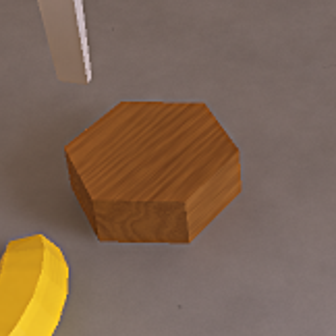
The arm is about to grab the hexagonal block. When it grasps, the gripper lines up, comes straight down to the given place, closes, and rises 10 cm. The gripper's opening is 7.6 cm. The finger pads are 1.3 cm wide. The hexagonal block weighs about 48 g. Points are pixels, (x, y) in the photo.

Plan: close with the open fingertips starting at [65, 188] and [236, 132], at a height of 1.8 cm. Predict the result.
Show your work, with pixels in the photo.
Way in: clear.
The fingers overlap it by 0.5 cm from their tips.
Width at the pads: 6.3 cm
Once gripped, the pads press on it head-on.
Weight: about 48 g
Center of mass: [154, 169], 0.1 cm horizontally from the middle of where it's gripped
The pads can hold that.
Answer: It's held firmly, and lifts cleanly.
